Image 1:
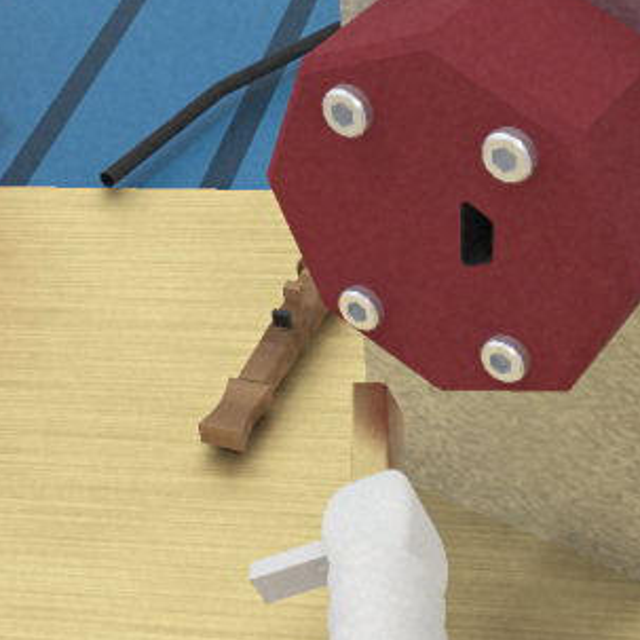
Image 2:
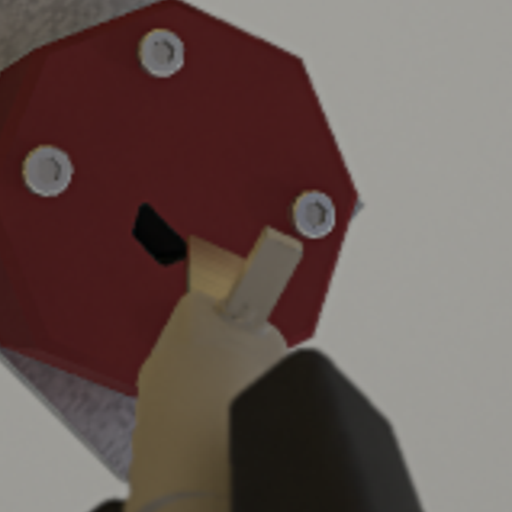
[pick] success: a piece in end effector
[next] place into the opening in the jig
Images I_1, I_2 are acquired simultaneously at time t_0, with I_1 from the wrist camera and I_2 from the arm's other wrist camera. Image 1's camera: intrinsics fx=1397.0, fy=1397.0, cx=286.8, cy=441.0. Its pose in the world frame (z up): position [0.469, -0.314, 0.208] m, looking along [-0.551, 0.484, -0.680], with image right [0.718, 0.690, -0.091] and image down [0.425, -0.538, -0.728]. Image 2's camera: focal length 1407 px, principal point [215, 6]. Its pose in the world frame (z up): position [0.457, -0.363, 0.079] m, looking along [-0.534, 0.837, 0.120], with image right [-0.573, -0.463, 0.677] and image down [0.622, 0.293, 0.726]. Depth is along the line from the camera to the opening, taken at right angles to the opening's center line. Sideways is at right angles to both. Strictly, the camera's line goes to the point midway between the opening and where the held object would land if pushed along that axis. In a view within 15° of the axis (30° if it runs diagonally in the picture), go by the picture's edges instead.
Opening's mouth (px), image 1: [476, 237]
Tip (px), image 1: [380, 405]
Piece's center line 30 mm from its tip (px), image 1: [388, 625]
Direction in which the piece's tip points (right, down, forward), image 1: [0.03, -0.63, 0.77]
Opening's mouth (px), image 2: [158, 238]
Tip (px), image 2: [217, 262]
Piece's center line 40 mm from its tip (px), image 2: [217, 495]
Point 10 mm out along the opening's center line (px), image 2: [187, 234]
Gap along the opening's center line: 29 mm
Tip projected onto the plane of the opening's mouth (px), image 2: [125, 270]
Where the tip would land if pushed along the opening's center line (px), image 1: [521, 254]
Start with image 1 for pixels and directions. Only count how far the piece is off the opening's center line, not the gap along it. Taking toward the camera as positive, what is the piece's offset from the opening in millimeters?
3 mm
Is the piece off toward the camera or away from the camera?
toward the camera
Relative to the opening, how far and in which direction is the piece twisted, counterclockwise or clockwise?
It's twisted 22° counterclockwise.
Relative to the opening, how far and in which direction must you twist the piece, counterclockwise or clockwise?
Twist it 22° clockwise.
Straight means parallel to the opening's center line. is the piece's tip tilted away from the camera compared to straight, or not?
yes
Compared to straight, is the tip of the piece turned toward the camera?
No
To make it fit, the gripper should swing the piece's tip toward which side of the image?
Right
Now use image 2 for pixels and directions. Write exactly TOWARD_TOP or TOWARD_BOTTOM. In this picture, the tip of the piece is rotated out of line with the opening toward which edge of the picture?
TOWARD_TOP
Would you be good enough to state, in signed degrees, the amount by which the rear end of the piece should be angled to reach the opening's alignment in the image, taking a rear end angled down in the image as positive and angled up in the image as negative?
-24°
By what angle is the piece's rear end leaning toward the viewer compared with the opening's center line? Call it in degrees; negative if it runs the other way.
25
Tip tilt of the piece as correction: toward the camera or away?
As correction, the tip should be tilted 25° toward the camera.
